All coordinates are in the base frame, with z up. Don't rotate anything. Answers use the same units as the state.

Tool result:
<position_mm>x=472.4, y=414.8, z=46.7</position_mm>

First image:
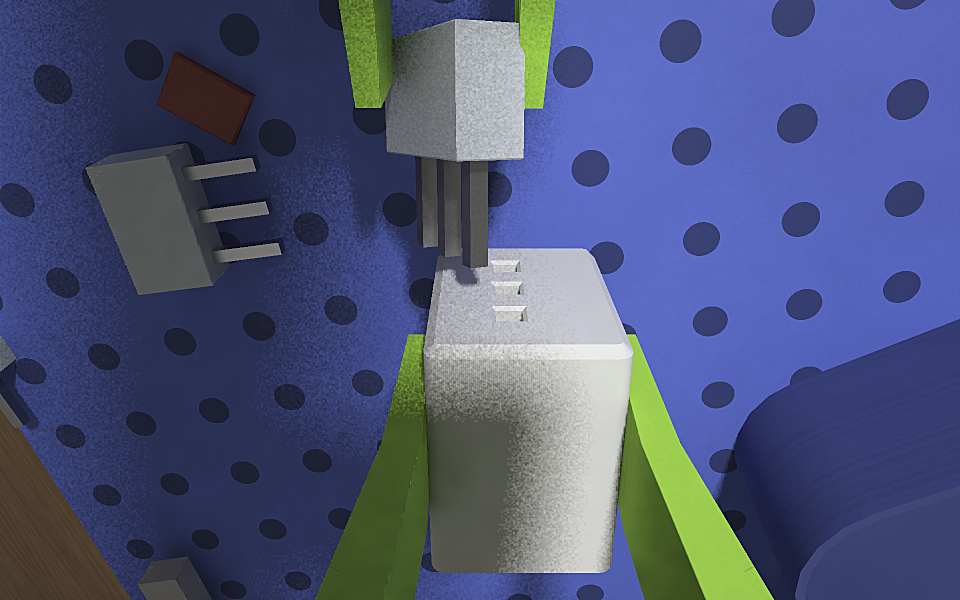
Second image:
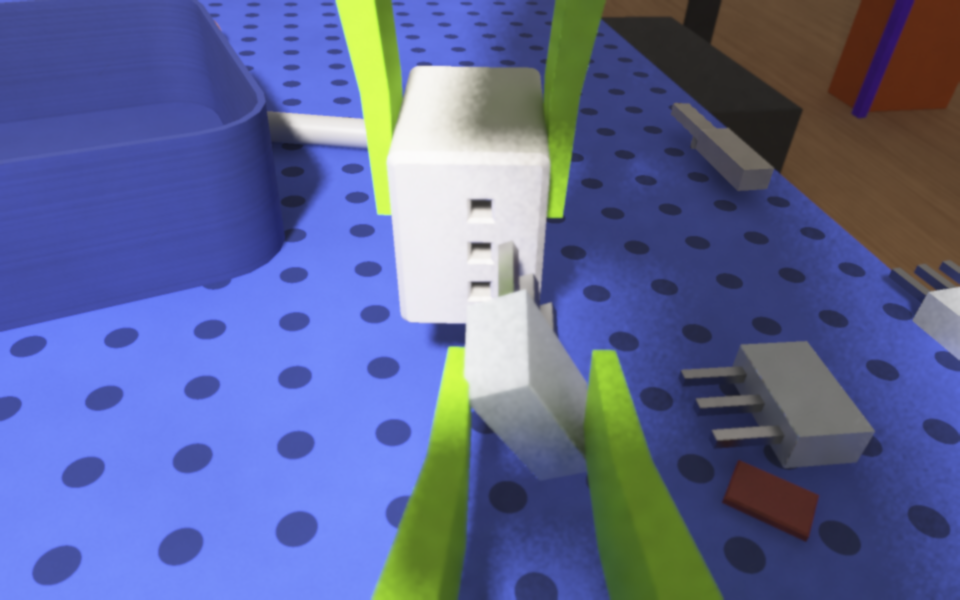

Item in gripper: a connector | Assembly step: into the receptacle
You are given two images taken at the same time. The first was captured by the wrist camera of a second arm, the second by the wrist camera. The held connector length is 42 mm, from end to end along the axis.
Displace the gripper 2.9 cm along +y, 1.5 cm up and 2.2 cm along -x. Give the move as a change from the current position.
x=-22.0, y=29.0, z=15.0
